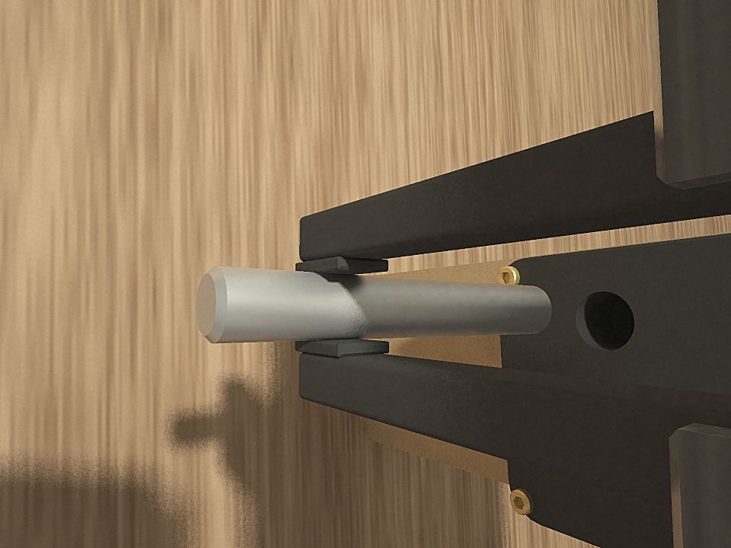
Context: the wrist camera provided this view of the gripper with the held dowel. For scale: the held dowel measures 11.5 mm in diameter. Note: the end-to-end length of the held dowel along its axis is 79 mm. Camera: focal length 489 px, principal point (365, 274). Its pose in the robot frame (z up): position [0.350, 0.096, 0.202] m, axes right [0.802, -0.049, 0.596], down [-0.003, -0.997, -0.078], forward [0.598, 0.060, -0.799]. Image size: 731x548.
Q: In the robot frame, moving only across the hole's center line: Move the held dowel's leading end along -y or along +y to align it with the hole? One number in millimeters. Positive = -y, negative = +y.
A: 3.7
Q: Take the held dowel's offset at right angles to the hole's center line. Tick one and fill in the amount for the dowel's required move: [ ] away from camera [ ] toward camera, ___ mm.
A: Toward camera, 6.7 mm
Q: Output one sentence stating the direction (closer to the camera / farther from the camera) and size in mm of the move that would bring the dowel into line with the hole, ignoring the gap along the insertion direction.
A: Move it 6.7 mm closer to the camera.
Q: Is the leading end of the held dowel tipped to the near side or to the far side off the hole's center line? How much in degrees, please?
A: 1 degree to the near side
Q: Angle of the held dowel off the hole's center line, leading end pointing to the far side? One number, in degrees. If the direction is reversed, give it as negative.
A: -1
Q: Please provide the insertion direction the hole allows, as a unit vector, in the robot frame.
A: [1.00, -0.01, 0.00]
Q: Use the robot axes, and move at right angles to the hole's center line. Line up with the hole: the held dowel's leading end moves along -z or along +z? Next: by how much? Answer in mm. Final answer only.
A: 7.0 mm +z
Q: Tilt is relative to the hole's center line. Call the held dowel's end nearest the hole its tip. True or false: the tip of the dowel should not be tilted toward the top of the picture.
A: False
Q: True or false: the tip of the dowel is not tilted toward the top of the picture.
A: True
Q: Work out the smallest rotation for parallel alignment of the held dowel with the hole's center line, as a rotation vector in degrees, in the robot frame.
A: [0, 1, 3]
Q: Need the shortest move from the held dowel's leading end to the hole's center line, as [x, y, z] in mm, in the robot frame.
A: [0.0, -3.7, 7.0]
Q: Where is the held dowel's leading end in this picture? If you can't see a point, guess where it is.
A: (533, 309)
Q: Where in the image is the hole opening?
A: (603, 321)
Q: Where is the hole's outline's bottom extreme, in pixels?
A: (607, 350)
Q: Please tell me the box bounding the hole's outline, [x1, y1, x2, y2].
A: [575, 291, 634, 350]
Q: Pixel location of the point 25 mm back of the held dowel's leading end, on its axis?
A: (460, 308)
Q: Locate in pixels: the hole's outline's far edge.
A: (575, 322)
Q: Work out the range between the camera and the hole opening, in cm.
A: 13.8 cm
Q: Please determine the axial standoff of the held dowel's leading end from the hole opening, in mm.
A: 19.2
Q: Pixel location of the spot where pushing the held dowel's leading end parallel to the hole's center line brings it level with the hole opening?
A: (576, 307)
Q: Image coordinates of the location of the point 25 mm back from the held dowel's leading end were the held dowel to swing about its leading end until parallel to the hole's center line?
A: (462, 314)
